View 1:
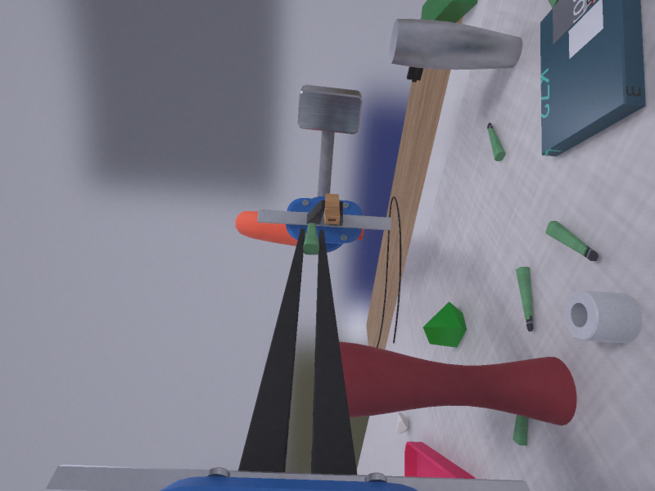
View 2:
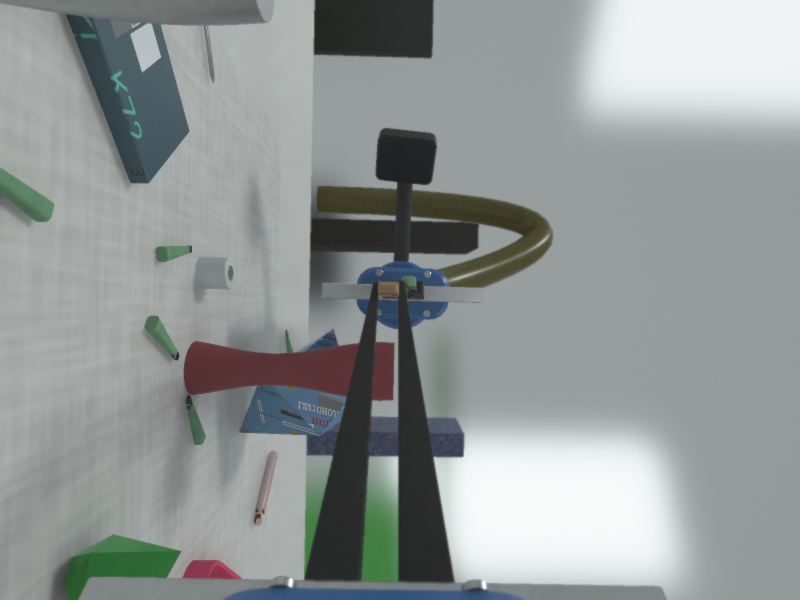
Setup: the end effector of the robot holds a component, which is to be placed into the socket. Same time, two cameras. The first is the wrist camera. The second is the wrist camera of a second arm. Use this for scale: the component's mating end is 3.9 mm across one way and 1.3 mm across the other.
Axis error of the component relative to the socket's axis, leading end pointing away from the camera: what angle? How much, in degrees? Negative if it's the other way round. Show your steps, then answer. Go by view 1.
If it were straight, the component would be seen about 31° from end-on
It's seen about 22° from end-on
Its back end leans 31 - 22 = 9° closer to the camera, so its leading end points farther from the camera
So: 9

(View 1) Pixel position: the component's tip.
(312, 221)

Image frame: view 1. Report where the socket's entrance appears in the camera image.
(332, 220)

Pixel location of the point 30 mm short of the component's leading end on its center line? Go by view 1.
(311, 246)

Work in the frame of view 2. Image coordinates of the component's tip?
(412, 291)

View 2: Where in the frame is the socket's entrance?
(388, 290)

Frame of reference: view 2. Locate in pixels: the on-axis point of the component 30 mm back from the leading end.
(409, 282)

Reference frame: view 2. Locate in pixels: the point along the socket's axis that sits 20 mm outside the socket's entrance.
(388, 291)

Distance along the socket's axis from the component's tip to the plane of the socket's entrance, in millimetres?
2.7 mm

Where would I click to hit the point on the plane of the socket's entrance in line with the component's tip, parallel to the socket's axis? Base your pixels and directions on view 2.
(413, 290)

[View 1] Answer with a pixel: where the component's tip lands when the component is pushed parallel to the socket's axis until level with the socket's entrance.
(312, 218)

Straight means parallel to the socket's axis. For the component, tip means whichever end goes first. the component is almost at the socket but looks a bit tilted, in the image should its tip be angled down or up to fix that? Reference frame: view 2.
its tip should be angled up.
